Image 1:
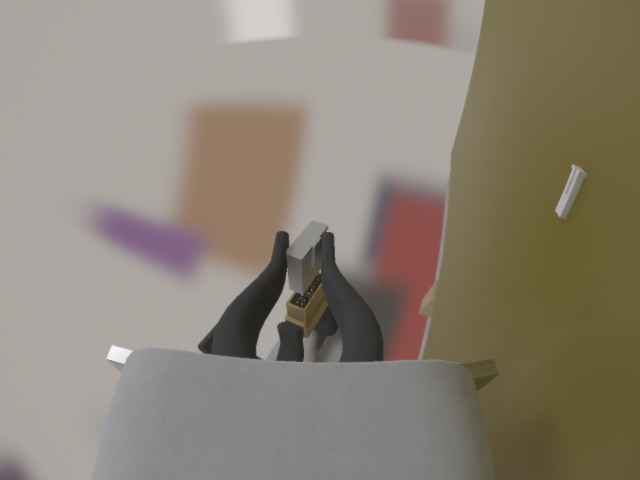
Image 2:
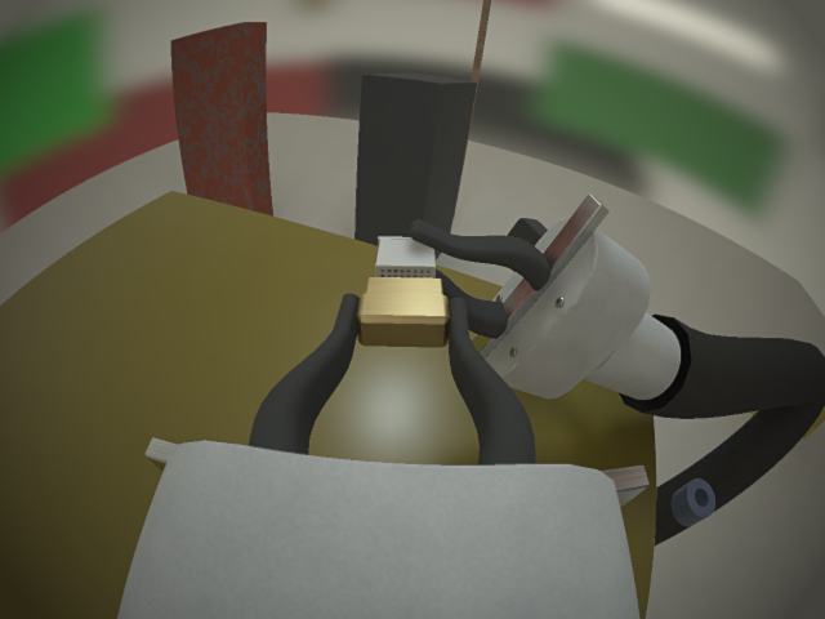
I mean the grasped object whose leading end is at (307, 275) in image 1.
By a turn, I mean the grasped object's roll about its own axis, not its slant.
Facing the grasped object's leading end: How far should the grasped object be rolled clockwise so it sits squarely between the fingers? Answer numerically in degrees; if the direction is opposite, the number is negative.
25
